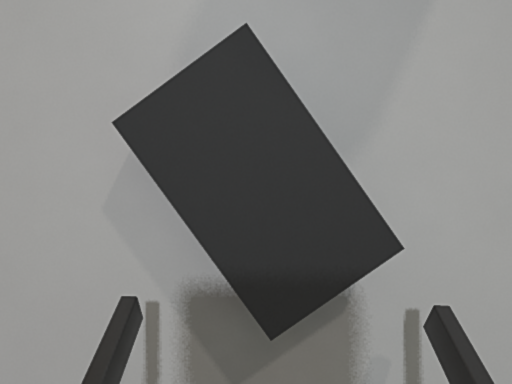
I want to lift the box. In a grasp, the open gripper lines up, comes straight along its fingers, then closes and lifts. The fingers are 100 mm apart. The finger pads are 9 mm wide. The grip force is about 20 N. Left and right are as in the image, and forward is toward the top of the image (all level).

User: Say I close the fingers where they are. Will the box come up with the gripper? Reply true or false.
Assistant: false
